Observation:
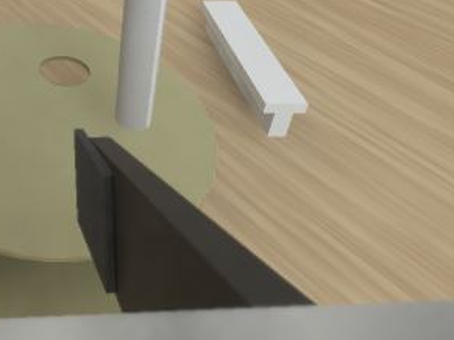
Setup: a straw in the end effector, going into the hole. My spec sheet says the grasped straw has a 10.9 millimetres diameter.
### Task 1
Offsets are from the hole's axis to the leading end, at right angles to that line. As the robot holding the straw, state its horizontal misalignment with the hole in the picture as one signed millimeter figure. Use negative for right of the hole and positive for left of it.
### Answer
-24 mm

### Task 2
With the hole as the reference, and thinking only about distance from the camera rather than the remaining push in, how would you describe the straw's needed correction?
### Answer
Further from the camera

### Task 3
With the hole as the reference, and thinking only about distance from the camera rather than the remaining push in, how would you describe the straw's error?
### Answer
Closer to the camera than the target

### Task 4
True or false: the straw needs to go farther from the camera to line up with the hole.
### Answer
True

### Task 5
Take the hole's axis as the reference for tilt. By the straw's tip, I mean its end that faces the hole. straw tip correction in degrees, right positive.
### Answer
-3.5

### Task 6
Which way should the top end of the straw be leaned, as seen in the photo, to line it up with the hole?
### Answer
Right

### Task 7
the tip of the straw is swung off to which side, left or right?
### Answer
right

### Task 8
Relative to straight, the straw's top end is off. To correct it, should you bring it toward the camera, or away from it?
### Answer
away

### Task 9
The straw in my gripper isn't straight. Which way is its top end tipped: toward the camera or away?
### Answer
Toward the camera.

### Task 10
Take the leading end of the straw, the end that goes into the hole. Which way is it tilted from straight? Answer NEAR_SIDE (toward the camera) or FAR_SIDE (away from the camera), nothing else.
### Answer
FAR_SIDE
